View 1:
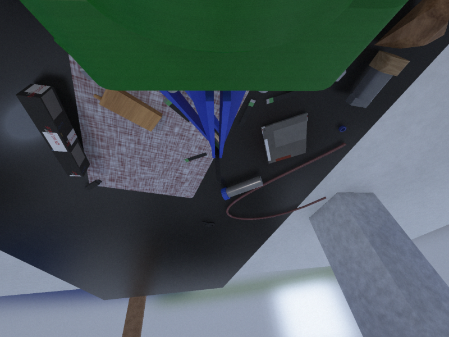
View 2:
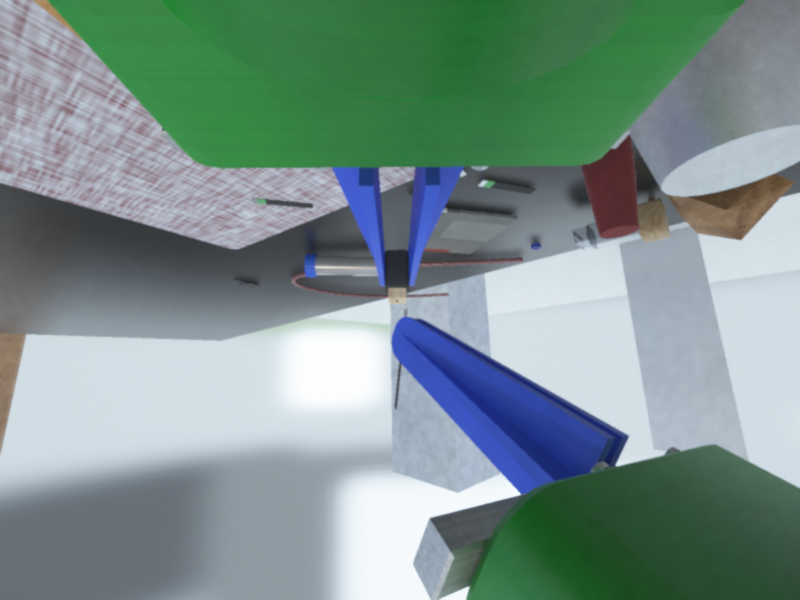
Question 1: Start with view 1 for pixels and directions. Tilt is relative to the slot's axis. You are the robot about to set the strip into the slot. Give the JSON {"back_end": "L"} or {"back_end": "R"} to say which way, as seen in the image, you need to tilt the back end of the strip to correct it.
{"back_end": "R"}
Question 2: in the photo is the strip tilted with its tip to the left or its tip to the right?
right
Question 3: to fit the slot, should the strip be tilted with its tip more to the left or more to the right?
left
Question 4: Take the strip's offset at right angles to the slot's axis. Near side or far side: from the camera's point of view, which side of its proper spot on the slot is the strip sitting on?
Near side
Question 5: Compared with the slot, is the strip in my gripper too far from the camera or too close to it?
It's too close to the camera.
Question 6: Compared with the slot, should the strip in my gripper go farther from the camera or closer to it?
It should go farther from the camera.
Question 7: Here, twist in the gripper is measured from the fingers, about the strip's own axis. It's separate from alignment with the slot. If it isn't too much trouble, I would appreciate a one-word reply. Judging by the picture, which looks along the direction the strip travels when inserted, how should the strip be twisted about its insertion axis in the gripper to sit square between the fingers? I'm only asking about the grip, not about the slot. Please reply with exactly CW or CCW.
CW
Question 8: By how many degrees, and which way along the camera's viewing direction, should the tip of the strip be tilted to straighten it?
8° away from the camera
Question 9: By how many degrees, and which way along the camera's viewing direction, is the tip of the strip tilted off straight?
8° toward the camera
